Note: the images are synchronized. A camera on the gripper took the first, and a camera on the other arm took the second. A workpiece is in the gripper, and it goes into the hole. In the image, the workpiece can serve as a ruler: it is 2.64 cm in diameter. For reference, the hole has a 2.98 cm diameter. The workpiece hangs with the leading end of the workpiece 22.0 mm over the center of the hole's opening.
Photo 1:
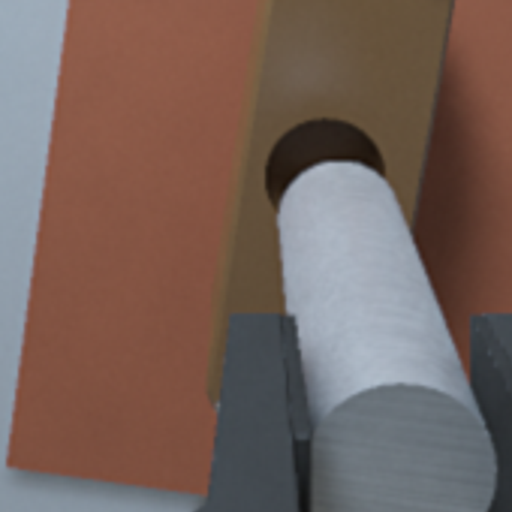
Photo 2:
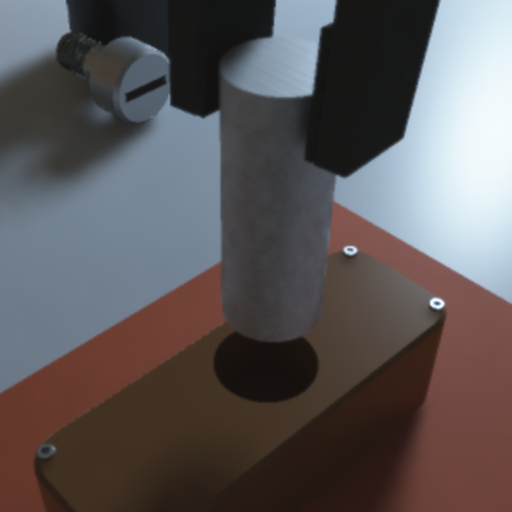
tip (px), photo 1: [339, 220]
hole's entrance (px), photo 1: [325, 176]
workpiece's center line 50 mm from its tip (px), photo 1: [377, 379]
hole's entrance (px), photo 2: [265, 362]
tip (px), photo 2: [271, 305]
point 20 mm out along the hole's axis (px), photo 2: [267, 310]
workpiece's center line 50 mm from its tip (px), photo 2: [279, 142]
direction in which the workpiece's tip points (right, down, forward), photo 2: [0.01, 0.74, 0.67]
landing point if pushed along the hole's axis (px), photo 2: [269, 362]
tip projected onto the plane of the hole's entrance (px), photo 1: [328, 174]
